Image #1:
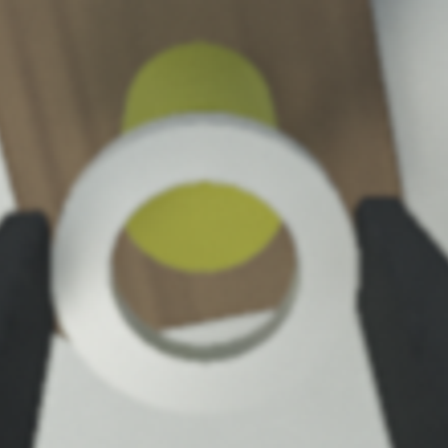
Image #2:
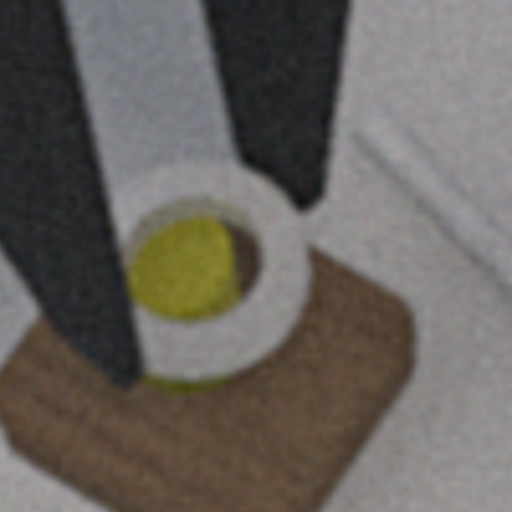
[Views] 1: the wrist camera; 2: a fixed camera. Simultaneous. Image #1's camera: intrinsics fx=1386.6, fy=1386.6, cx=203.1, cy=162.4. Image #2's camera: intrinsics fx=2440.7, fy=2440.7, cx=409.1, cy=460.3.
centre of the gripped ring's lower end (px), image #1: (203, 256)
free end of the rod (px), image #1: (202, 191)
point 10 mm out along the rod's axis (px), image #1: (203, 231)
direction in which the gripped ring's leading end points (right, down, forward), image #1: [-0.01, -0.25, 0.97]
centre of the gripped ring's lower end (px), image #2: (197, 278)
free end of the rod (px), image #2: (166, 257)
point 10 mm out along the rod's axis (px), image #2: (157, 219)
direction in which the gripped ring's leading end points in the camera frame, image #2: [0.06, 0.39, 0.92]
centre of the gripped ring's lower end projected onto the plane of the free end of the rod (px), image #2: (199, 285)
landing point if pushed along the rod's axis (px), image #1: (203, 247)
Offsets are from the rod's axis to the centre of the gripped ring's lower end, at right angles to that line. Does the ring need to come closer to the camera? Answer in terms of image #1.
Yes.
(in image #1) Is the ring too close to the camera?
No.
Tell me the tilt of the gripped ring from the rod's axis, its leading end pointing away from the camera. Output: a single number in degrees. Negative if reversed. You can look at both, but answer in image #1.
4
